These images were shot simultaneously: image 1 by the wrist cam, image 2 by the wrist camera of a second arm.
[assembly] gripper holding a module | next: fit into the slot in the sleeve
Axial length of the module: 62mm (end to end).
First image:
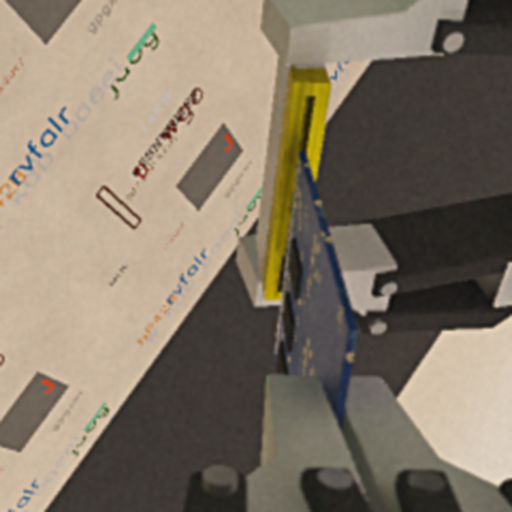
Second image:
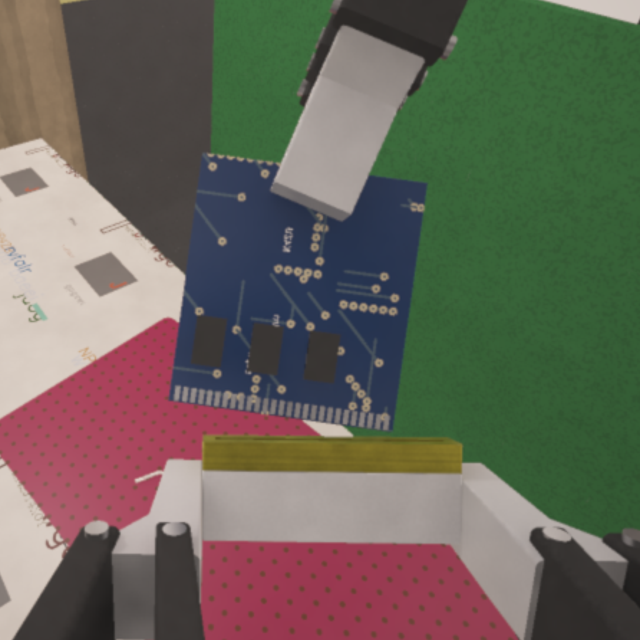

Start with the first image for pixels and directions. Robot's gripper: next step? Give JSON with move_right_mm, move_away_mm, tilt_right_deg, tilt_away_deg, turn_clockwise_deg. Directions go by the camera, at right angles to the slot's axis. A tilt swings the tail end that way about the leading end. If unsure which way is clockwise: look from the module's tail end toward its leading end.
{"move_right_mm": 3.6, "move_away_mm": -11.6, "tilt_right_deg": -1, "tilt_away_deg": 8, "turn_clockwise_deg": 0}
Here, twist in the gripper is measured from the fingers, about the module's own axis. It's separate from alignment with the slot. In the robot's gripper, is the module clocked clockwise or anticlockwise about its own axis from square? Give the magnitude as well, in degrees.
0 deg
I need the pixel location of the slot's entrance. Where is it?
[294, 202]
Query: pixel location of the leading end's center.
[289, 258]
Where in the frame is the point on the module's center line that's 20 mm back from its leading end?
[299, 310]
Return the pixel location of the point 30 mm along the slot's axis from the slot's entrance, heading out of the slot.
[312, 292]
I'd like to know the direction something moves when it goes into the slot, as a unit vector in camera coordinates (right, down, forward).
[0.00, -0.59, 0.81]
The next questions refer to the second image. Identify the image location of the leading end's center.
[279, 416]
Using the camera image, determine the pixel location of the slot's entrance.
[328, 439]
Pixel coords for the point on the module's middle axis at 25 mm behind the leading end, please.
[293, 316]
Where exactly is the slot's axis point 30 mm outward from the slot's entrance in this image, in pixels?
[330, 318]
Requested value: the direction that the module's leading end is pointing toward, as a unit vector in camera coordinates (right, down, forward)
[-0.14, 0.99, 0.01]
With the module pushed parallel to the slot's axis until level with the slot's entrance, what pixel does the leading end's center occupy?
[279, 438]
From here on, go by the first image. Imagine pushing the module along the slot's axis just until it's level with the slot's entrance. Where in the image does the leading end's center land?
[286, 242]
